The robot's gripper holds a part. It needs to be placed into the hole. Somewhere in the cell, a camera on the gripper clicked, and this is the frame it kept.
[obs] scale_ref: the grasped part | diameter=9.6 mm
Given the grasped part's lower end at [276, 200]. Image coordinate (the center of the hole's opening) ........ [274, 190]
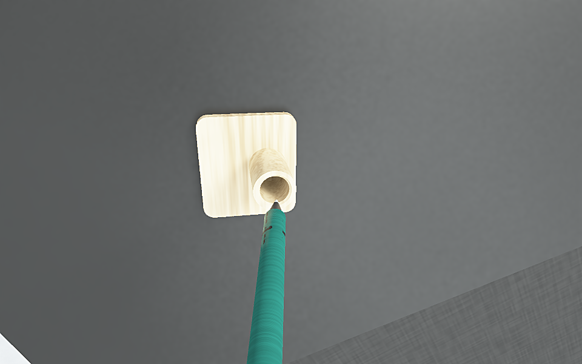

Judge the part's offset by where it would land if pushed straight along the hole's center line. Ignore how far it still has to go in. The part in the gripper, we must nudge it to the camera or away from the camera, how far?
To the camera, 2.9 mm.
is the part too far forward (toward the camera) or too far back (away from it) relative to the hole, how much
too far back, 2.9 mm
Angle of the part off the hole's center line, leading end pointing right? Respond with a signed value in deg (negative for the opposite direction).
9
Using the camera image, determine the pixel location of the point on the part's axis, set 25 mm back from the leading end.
[274, 227]
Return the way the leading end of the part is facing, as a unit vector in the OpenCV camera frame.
[0.00, -0.42, 0.91]
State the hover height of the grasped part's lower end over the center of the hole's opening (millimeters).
4.6
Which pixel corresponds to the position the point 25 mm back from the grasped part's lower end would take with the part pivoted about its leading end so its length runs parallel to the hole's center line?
[283, 226]
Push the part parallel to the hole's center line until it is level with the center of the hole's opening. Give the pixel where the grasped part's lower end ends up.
[275, 196]
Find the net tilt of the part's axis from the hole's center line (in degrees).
9
